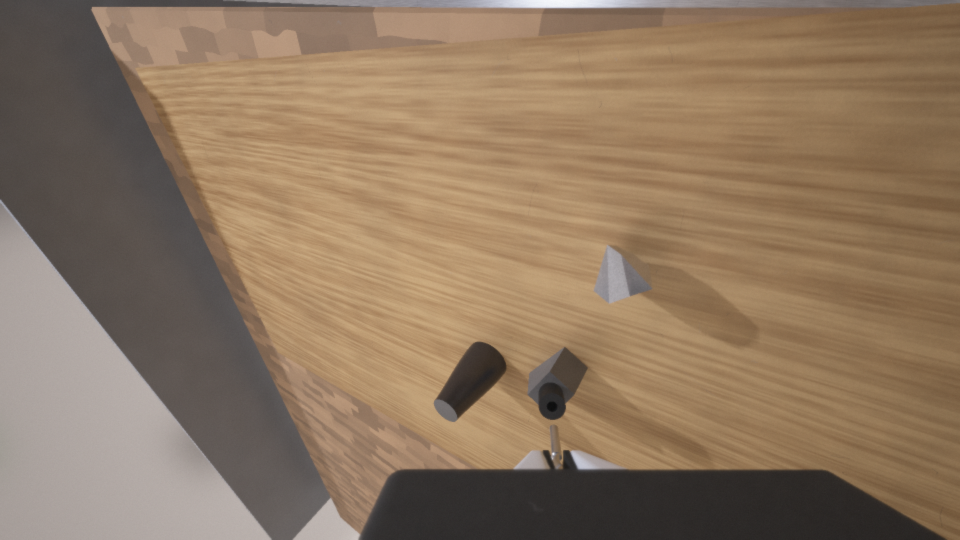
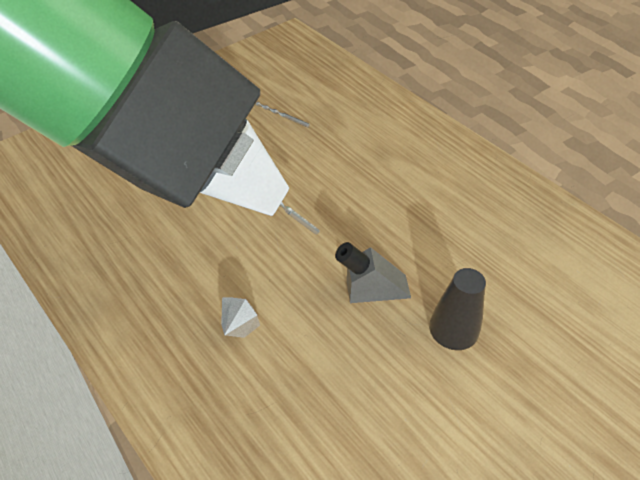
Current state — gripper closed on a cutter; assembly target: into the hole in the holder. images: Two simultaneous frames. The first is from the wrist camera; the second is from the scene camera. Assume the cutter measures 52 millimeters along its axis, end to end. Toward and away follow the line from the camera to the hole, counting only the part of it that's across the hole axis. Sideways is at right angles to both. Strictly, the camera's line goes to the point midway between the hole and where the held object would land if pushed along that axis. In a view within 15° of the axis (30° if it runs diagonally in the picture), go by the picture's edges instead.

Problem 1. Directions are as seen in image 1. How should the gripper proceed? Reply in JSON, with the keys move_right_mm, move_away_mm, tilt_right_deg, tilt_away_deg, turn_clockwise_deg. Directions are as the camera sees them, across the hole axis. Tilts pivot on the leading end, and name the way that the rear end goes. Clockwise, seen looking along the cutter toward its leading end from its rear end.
{"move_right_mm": 0.2, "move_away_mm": 0.0, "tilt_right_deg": 0, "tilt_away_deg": 0, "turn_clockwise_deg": 0}
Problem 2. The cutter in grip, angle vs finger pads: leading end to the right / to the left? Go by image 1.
Right
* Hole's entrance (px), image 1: [552, 406]
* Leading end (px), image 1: [553, 428]
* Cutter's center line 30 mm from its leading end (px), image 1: [557, 467]
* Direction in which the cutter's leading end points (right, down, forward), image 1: [0.14, -0.02, 0.99]
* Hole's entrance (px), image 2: [343, 251]
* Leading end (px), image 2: [317, 232]
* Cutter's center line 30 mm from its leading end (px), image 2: [280, 204]
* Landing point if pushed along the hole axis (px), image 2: [344, 252]
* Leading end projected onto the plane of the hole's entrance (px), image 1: [551, 406]
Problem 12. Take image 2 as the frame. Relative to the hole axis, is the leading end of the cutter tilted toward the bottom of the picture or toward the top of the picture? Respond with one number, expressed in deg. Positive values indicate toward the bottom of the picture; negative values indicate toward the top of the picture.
0
